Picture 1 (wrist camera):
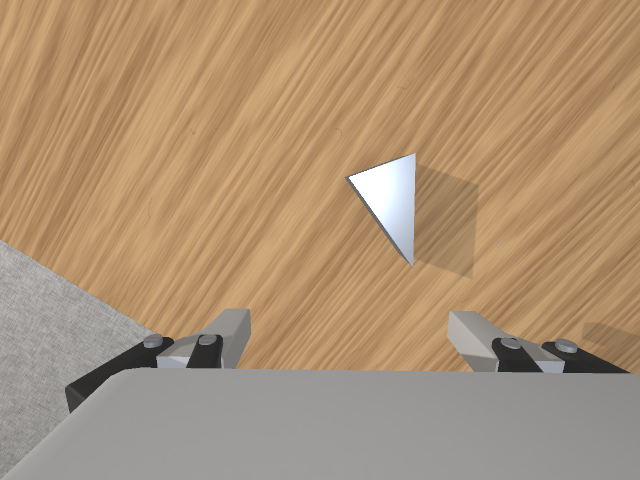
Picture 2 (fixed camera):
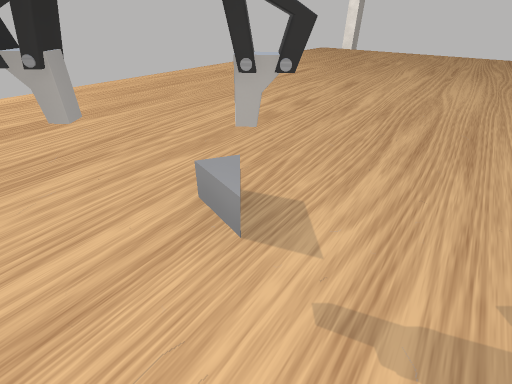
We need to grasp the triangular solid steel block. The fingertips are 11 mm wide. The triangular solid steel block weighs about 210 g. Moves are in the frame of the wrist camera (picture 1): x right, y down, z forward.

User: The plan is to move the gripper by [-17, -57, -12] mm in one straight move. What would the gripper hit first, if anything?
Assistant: Nothing

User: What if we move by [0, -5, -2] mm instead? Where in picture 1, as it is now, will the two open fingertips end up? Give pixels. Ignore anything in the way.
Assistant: [249, 309] and [451, 311]

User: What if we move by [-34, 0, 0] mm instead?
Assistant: [156, 322] and [353, 324]

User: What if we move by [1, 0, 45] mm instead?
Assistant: [273, 297] and [411, 298]

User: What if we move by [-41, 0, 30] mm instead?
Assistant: [179, 303] and [331, 305]

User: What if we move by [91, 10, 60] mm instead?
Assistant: [433, 310] and [559, 311]

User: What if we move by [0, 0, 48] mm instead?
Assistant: [272, 296] and [407, 297]

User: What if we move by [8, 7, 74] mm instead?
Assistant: [291, 299] and [406, 300]
